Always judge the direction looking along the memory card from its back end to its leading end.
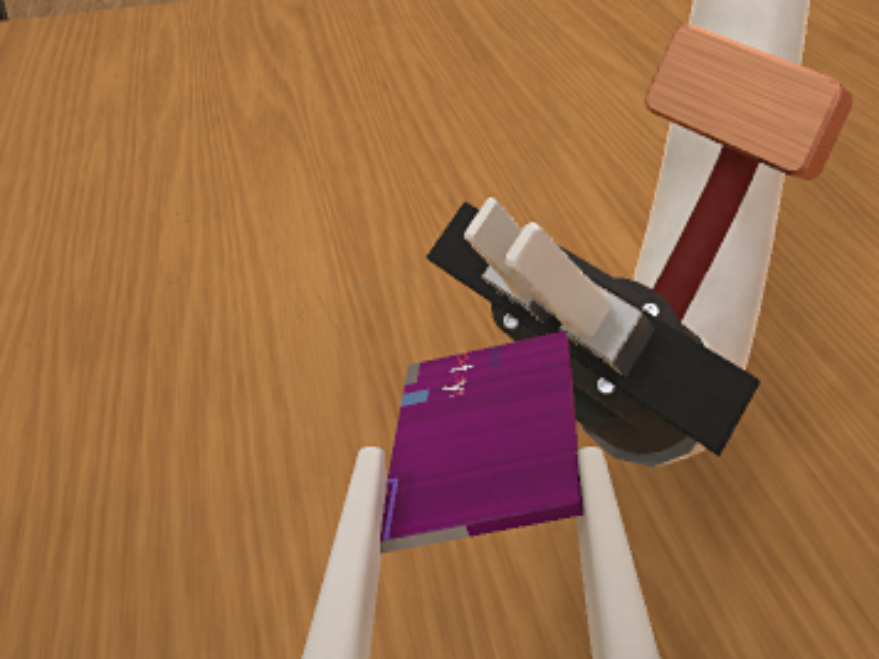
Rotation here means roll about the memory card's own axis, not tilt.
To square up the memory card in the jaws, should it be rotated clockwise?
Yes
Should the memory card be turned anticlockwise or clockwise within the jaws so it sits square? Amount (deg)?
16° clockwise
